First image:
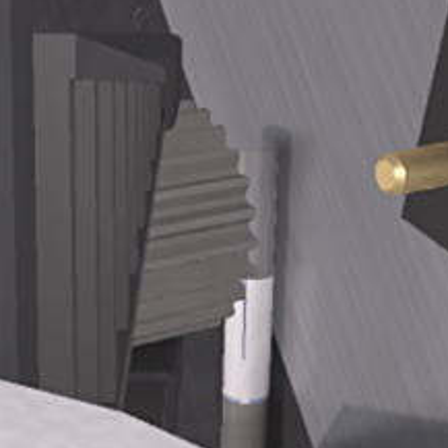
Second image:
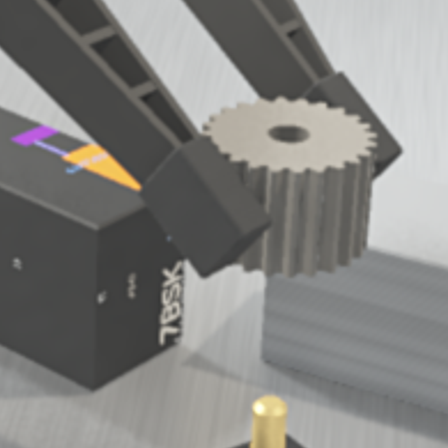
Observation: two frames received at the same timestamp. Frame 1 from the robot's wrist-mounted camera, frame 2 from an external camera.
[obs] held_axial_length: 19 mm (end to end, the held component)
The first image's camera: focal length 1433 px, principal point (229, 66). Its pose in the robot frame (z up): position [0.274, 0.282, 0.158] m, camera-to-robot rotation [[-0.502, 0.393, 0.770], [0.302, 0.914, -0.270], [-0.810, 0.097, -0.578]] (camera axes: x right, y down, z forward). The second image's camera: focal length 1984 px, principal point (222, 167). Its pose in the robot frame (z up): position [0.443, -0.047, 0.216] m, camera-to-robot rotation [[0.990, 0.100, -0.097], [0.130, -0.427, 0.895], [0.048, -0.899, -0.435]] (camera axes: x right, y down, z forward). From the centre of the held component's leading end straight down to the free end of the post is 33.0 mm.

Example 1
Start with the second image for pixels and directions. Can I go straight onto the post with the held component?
Yes. It's lined up and straight, so slide it straight on.
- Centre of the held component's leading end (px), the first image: (188, 212)
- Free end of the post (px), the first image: (385, 175)
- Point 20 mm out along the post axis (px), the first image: (270, 196)
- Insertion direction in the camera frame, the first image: [0.81, -0.10, 0.58]
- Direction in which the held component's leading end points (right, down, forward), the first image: [0.81, -0.09, 0.58]
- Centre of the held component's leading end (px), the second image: (282, 236)
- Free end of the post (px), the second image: (270, 402)
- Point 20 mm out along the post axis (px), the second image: (277, 303)
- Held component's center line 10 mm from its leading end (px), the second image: (285, 183)
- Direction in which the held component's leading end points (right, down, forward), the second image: [-0.05, 0.90, 0.44]
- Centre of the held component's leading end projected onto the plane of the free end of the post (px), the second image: (270, 402)
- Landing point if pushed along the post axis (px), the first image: (385, 175)
